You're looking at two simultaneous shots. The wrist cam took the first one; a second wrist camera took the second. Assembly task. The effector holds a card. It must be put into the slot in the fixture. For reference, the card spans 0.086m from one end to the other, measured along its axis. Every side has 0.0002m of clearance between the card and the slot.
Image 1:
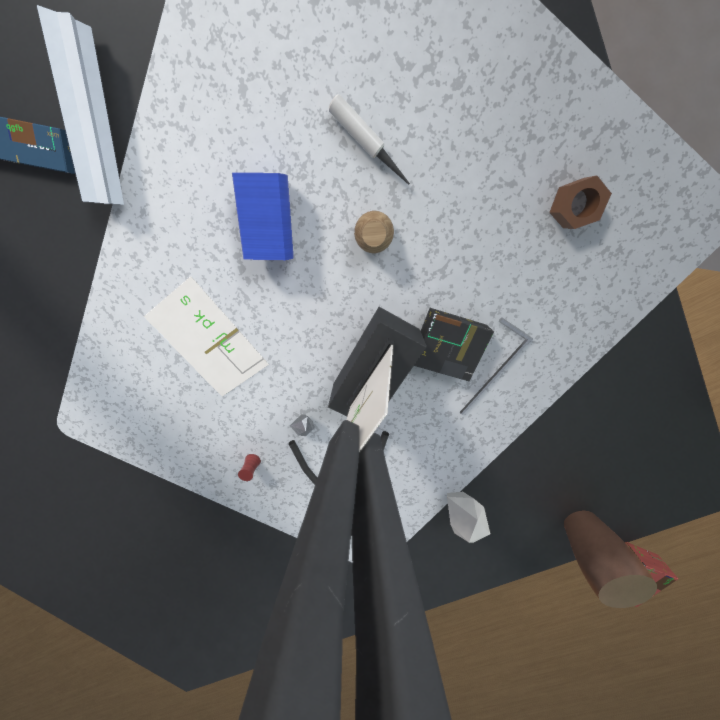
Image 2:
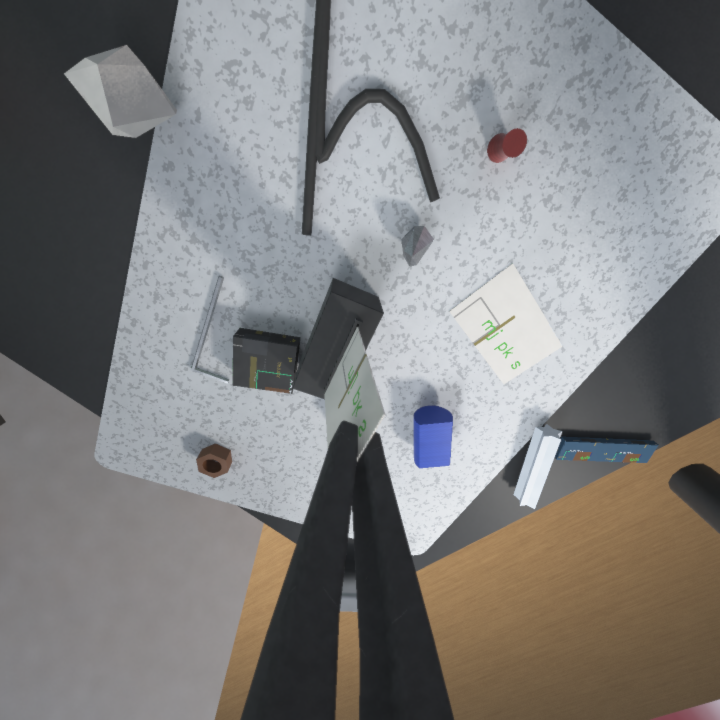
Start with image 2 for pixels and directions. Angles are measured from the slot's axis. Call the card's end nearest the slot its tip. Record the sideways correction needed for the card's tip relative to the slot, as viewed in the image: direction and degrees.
Right, 5°
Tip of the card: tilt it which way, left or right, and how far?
5° to the right
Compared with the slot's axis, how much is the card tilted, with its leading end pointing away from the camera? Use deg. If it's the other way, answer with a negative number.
-2
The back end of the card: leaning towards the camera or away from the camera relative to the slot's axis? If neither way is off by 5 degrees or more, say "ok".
ok
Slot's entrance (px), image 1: (369, 376)
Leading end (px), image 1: (370, 377)
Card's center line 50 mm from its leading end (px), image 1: (362, 415)
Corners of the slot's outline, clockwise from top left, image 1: (388, 345), (390, 346), (351, 405), (350, 404)
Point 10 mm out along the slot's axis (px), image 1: (368, 383)
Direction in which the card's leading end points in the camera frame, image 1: [0.12, -0.36, 0.92]
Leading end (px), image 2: (340, 362)
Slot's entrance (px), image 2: (342, 359)
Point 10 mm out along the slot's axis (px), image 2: (341, 366)
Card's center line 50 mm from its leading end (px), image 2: (347, 409)
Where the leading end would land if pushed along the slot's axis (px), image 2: (340, 361)
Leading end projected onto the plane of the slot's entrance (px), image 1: (370, 375)
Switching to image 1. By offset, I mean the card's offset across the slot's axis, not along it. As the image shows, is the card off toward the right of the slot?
Yes
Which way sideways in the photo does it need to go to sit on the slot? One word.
left
